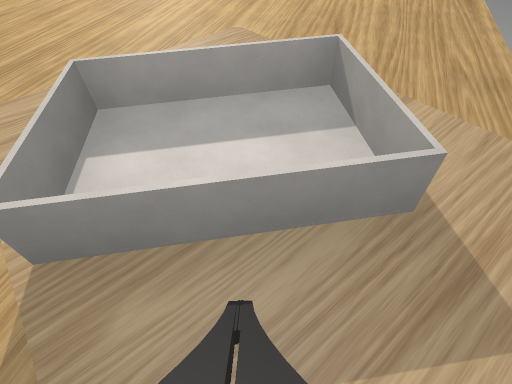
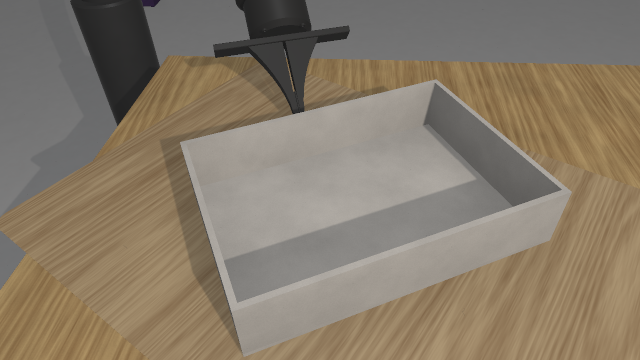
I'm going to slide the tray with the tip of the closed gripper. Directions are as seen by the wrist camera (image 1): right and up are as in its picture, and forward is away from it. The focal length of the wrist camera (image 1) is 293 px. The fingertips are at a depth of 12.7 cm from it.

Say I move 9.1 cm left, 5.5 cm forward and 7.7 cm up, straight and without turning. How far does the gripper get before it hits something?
About 5.4 cm

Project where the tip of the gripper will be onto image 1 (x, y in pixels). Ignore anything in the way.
[99, 147]

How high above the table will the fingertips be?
2.7 cm

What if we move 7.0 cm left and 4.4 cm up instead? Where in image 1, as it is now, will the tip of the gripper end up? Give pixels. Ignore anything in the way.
[78, 204]

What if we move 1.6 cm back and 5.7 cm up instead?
[238, 172]
